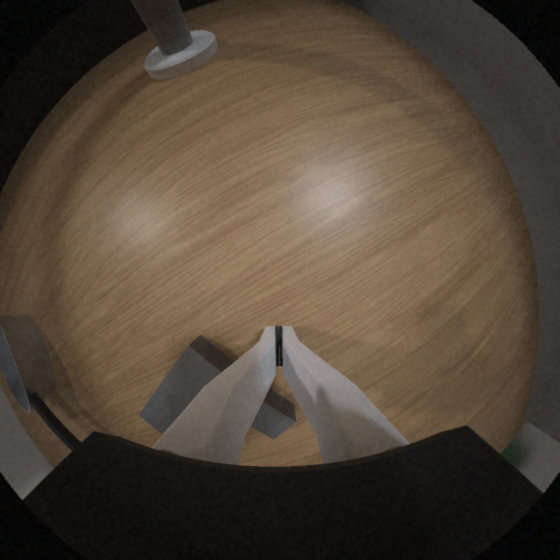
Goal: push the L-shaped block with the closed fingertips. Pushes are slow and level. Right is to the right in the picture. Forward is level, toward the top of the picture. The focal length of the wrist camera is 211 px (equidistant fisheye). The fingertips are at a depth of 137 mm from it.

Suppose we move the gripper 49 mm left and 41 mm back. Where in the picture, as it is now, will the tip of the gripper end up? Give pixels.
(213, 389)

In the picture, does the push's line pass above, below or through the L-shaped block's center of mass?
Through it

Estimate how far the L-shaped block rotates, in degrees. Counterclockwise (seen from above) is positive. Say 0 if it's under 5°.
0

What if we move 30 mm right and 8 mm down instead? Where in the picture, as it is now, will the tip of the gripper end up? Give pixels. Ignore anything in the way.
(320, 336)

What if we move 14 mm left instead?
(258, 341)

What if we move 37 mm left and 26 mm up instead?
(214, 355)
